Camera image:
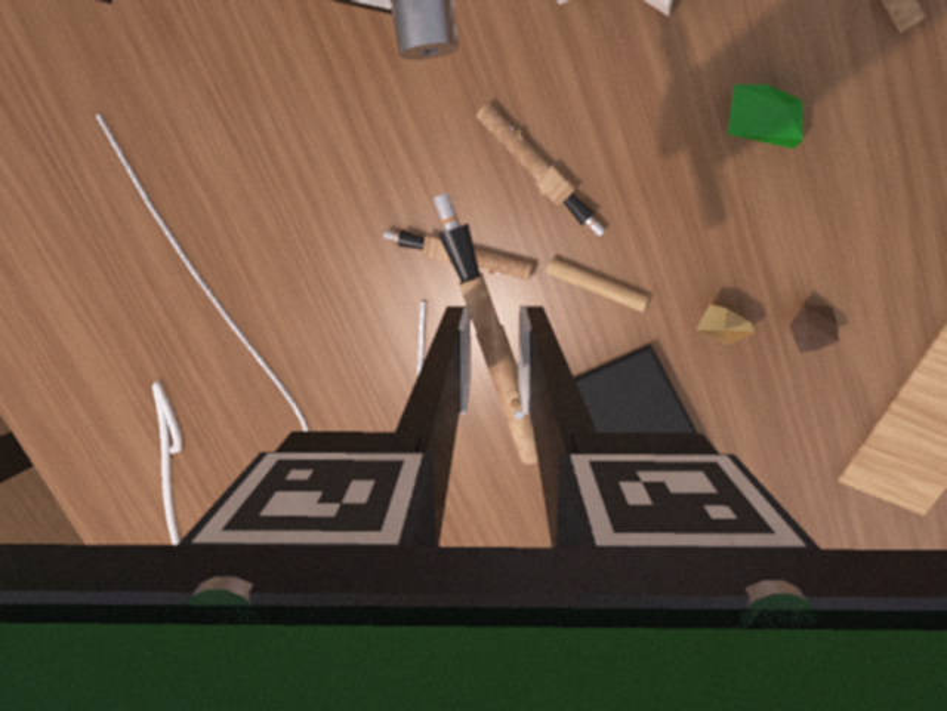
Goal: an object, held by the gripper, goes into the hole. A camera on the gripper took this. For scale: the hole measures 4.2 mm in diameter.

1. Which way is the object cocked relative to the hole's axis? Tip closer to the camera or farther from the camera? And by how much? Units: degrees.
1° farther

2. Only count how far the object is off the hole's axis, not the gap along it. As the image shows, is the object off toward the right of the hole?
No

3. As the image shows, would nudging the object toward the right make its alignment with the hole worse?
No

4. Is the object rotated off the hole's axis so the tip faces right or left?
Left

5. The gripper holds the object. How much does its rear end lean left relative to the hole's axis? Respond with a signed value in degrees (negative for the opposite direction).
-12
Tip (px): [440, 195]
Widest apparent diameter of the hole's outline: 21 px
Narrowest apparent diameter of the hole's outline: 5 px
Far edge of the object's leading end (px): [440, 195]
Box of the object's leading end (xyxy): [432, 192, 448, 198]
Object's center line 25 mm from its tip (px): [479, 301]
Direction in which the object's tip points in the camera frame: [-0.33, -0.91, -0.25]
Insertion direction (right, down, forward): [-0.13, -0.95, -0.27]
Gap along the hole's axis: 28.0 mm
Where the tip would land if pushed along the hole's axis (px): [420, 56]
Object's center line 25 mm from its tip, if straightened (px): [457, 306]
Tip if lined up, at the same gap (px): [449, 194]
